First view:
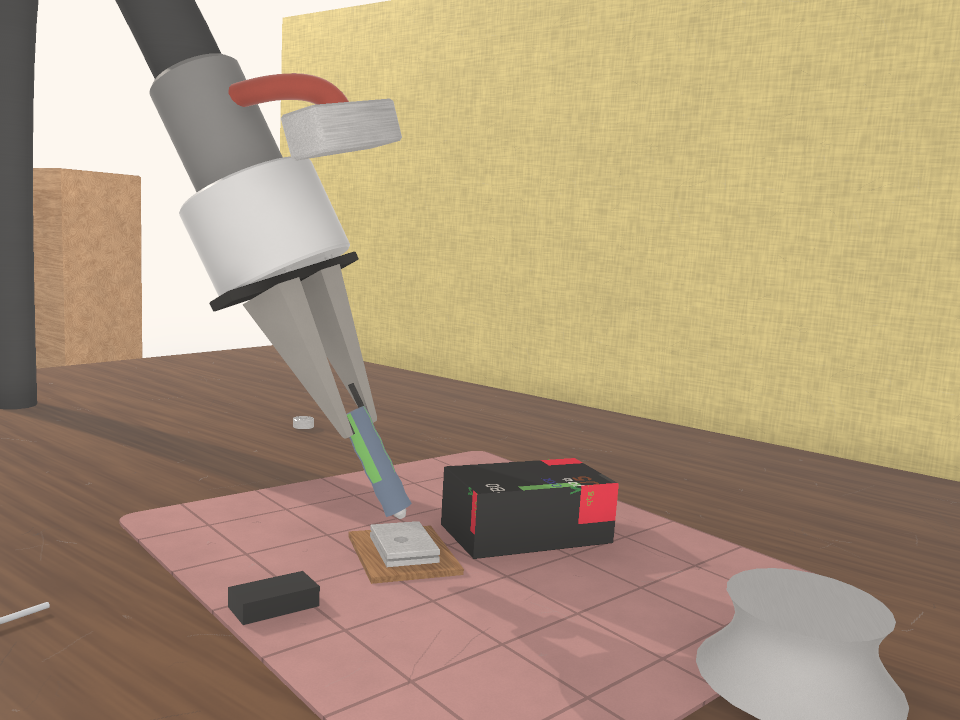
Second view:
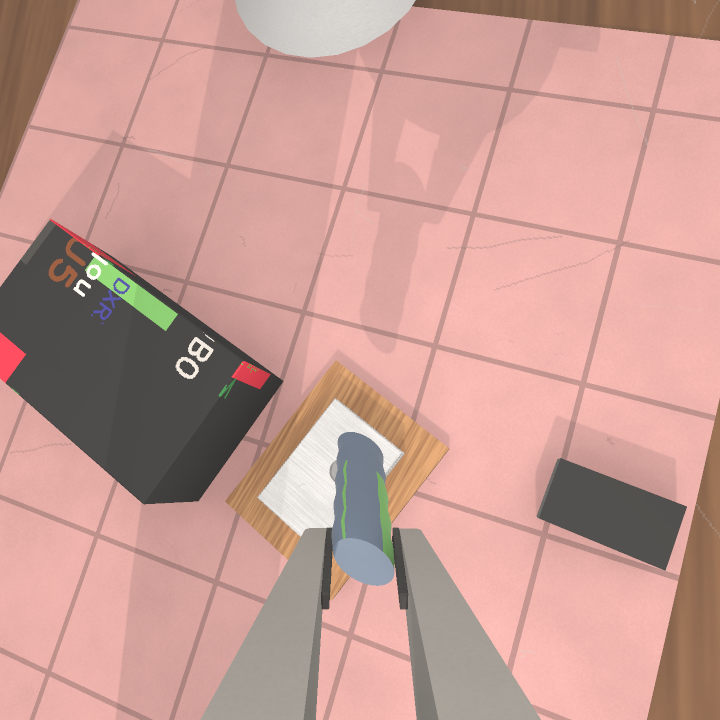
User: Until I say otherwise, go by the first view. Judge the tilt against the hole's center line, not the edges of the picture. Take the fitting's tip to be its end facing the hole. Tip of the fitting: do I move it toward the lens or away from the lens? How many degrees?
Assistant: Away from the lens, 7°
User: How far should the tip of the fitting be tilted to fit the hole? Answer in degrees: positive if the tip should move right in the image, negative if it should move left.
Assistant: -28°
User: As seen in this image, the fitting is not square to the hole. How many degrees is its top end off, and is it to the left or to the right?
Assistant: 28 degrees, to the left
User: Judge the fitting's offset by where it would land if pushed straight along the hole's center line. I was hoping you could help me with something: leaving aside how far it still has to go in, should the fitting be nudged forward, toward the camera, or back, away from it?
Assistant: back
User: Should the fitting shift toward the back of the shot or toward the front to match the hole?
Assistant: Toward the back
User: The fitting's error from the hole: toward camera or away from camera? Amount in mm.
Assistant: Toward camera, 14.4 mm.
